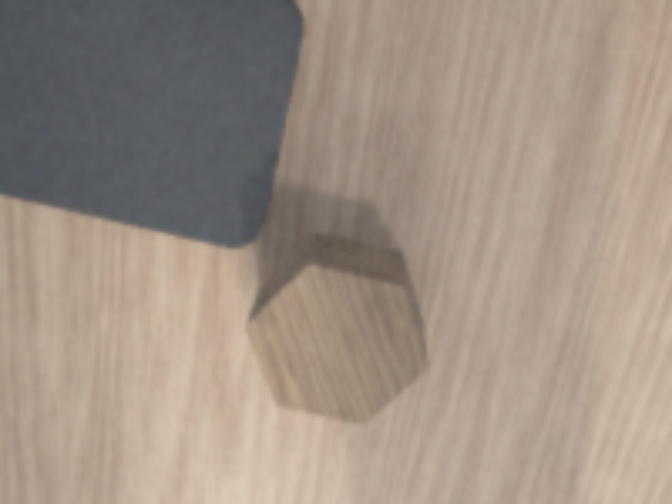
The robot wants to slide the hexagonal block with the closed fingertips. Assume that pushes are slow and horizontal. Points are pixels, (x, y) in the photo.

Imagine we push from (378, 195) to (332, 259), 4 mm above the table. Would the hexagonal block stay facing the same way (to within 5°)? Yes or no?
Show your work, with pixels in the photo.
In the photo, it goes mostly down.
The center of mass is at (339, 327). Projected to the push's height, it's at (341, 314).
The push's line passes left of the center of mass.
Pushing down, left of the center of mass, turns it counterclockwise.
Answer: No
